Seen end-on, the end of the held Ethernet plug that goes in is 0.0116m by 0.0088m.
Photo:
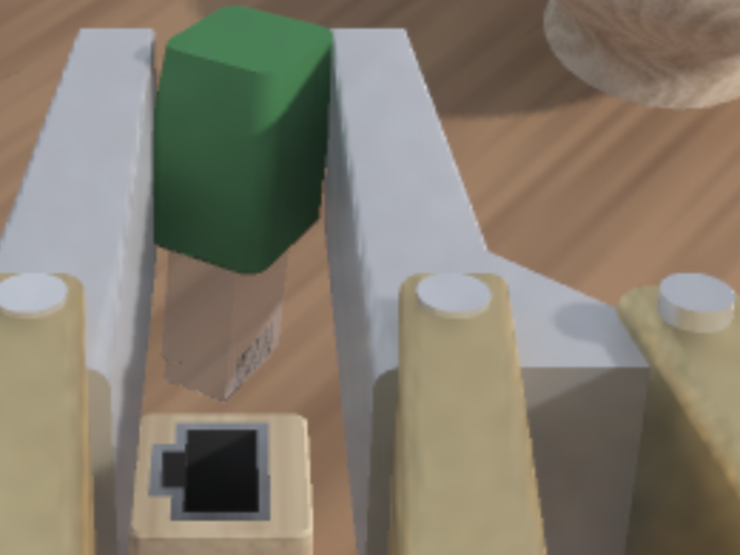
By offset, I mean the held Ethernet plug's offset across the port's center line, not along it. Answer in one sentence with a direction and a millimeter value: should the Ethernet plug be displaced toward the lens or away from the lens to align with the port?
It should be displaced 6.8 mm toward the lens.
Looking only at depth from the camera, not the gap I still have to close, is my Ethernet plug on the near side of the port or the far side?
It's on the far side.
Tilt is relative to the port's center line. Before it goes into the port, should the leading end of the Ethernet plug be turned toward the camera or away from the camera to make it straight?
away
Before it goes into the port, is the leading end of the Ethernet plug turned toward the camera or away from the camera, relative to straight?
toward
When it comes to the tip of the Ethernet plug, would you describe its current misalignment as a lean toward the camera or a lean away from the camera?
Toward
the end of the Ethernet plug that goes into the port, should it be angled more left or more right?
right
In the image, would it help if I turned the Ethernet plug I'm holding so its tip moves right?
Yes
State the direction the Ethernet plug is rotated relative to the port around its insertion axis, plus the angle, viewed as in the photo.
clockwise, 27°
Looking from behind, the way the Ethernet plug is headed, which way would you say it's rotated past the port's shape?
Clockwise.
